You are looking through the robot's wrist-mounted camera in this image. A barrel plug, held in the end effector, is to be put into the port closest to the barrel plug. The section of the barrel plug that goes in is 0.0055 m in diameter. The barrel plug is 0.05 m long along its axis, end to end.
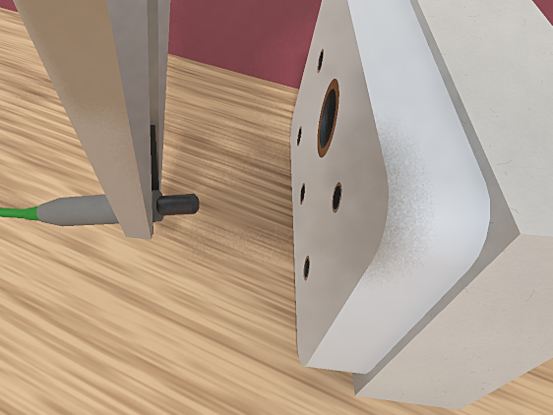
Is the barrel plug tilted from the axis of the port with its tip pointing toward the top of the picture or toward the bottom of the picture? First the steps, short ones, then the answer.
Tip at [197, 203]
30 mm back along its center line: [98, 209]
If it were straight, that would be at [87, 192]
The difference has a component of 17.0 px toward the bottom of the picture
At about 3.57 px/mm, that's 17.0 / 3.57 = 4.8 mm
Its back end leans asin(4.8 / 30) = 9° that way, so its tip points toward the top of the picture
Final answer: Up
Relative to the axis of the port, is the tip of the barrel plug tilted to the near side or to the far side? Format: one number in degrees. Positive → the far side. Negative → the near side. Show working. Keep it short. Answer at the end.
If it were straight, the barrel plug would be seen about 93° from end-on
It's seen about 108° from end-on
Its back end leans 108 - 93 = 15° to the far side, so its tip points to the near side
Final answer: -15
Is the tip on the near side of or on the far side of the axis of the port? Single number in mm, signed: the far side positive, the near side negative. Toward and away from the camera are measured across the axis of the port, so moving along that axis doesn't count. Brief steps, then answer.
Tip at [197, 203], port at [336, 197]
Gap along the axis ≈ 34.3 mm
Pushed straight in, it lands at [328, 216]
Its miss has a component of 5.4 px to the far side
Scale that way ≈ 1.05 px/mm
Offset = 5.4 / 1.05 = 5.1 mm
Final answer: 5.1
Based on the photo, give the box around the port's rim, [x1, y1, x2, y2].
[333, 185, 340, 209]
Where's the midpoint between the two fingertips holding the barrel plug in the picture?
[144, 218]
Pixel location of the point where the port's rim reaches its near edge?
[340, 197]
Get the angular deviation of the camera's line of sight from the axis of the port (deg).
75 deg
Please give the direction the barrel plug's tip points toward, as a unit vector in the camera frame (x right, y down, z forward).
[0.93, -0.03, -0.36]
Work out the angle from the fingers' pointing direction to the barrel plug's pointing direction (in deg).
107 deg
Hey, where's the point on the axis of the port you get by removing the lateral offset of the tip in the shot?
[198, 184]
